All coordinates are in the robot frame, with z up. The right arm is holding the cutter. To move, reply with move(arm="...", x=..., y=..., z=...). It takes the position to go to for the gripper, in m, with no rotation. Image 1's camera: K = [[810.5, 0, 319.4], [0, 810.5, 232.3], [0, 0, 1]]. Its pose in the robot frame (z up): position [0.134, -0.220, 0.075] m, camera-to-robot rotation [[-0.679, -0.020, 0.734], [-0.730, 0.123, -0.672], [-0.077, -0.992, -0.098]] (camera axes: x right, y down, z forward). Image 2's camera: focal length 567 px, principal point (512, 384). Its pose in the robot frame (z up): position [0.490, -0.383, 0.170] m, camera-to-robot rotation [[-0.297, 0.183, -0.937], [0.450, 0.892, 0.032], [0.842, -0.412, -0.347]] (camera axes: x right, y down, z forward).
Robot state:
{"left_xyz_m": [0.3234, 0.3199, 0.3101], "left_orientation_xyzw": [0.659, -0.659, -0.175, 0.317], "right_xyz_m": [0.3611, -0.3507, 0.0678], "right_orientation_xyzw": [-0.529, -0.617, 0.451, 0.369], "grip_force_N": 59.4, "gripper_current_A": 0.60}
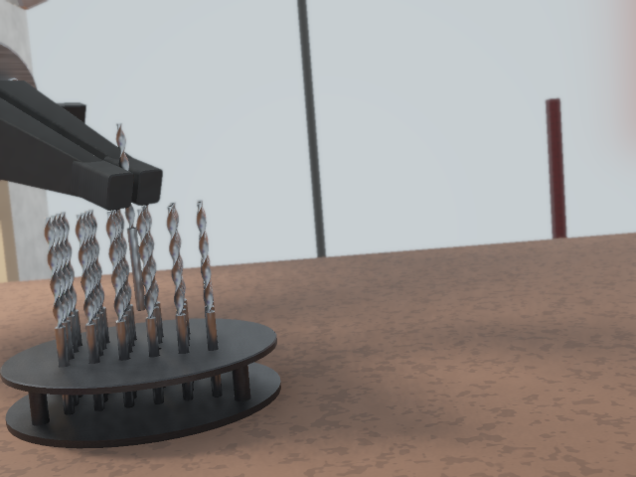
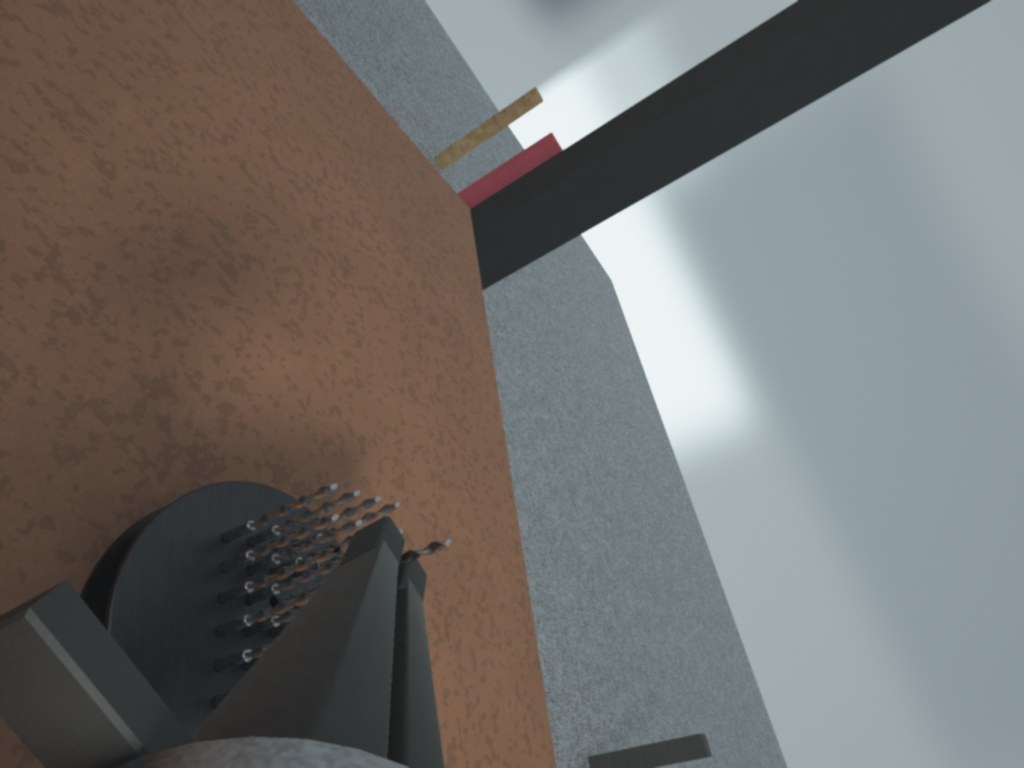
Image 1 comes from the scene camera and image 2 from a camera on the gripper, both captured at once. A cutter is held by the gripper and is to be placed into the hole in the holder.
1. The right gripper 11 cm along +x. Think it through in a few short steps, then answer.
Now at [0.3611, -0.3507, 0.0678]
Move by [0.1100, 0.0000, 0.0000]
x: 0.3611 + 0.1100 = 0.4711
y: -0.3507 + 0.0000 = -0.3507
z: 0.0678 + 0.0000 = 0.0678
So: move(arm="right", x=0.4711, y=-0.3507, z=0.0678)
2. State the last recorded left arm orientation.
[0.659, -0.659, -0.175, 0.317]
